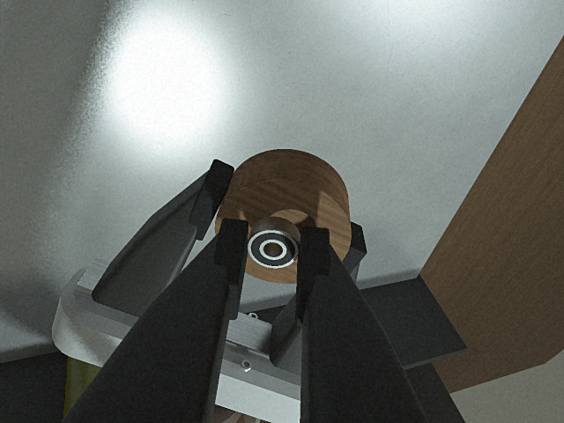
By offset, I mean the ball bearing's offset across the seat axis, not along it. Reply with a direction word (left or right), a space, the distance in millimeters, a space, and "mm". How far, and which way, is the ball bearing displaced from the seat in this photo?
left 5.1 mm
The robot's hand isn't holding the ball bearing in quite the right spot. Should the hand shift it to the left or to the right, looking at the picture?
It should shift it to the right.
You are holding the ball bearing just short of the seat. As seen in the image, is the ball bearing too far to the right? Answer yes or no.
No
